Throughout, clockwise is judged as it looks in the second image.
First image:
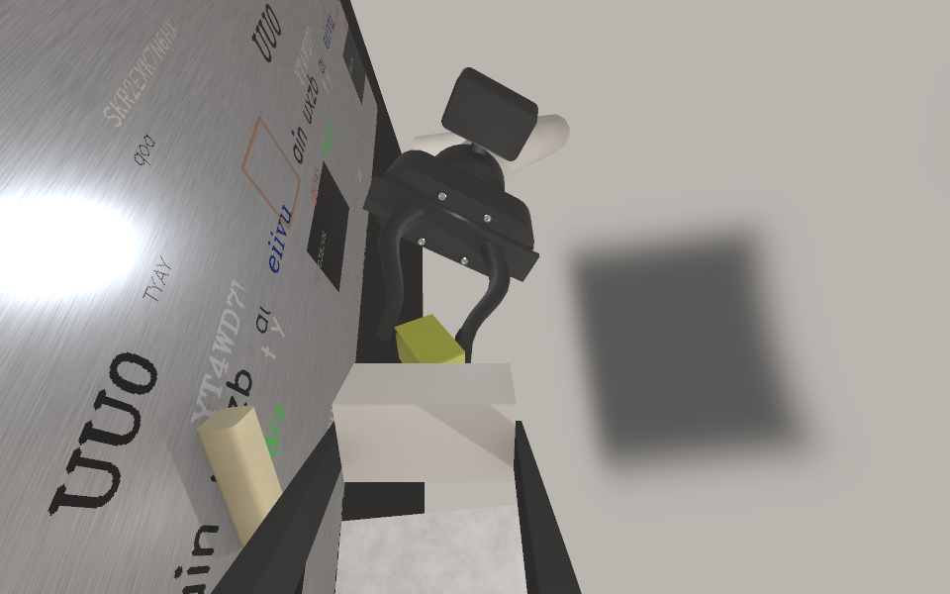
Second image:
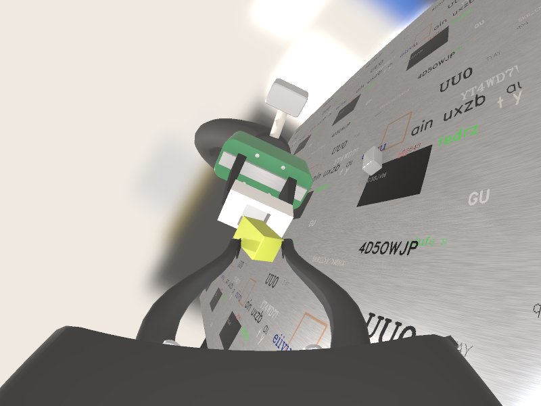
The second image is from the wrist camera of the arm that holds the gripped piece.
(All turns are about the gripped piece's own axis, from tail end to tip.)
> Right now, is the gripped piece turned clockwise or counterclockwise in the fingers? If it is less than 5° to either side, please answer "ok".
Clockwise

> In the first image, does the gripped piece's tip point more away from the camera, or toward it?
Toward
